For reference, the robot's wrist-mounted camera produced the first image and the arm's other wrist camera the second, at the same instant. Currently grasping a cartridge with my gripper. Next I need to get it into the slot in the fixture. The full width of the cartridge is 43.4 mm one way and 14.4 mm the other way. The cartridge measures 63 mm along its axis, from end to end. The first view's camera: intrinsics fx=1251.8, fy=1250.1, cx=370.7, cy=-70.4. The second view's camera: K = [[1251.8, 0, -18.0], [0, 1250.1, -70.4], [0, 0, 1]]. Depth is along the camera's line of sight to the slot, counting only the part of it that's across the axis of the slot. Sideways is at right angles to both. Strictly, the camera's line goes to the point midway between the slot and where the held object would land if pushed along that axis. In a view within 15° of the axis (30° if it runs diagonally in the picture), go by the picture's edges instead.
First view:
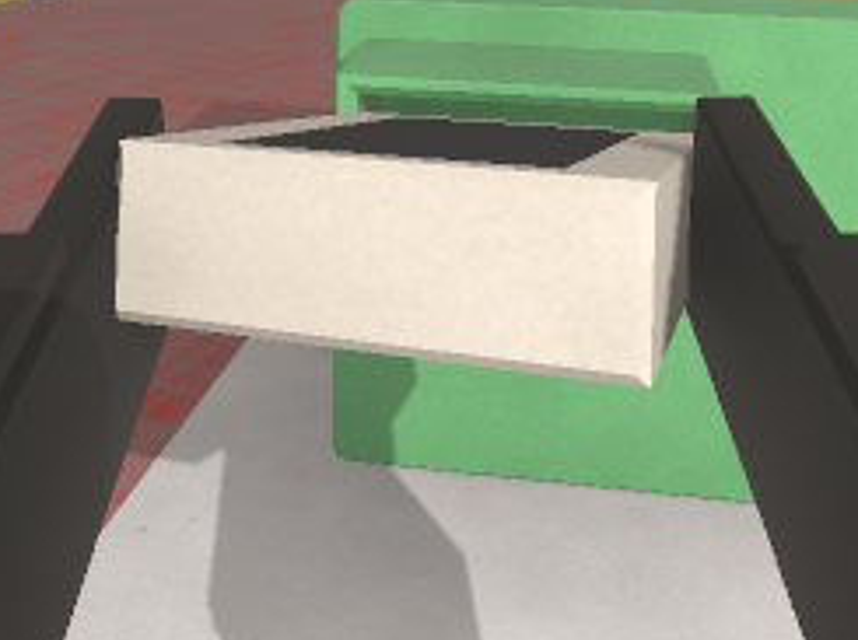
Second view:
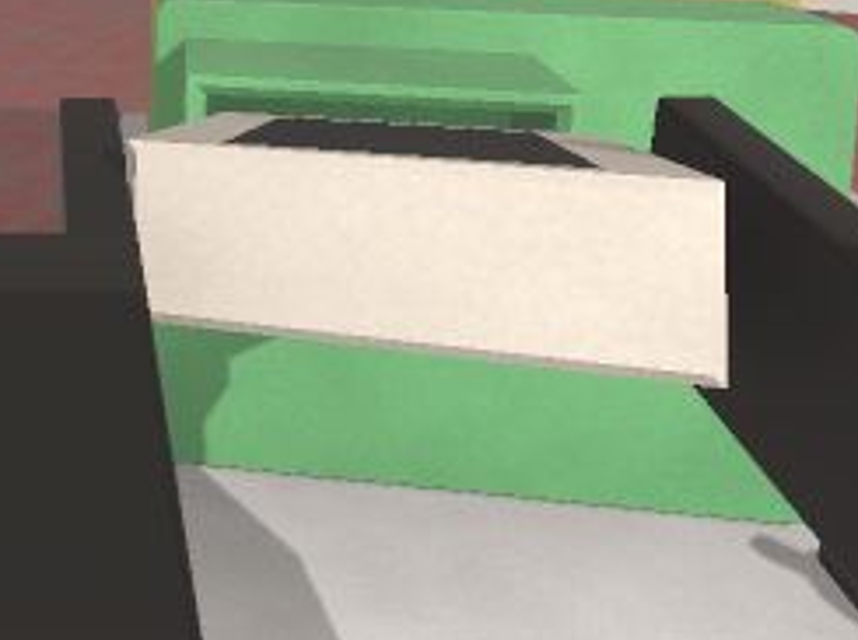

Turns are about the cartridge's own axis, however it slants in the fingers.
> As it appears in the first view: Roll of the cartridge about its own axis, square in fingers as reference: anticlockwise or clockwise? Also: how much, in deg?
clockwise, 3 degrees
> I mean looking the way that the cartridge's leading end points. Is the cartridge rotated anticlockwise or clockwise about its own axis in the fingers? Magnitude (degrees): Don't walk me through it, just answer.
clockwise, 3 degrees
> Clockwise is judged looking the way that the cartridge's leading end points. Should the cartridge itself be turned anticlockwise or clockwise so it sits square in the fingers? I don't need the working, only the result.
anticlockwise
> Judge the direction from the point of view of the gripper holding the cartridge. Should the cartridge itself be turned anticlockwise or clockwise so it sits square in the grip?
anticlockwise
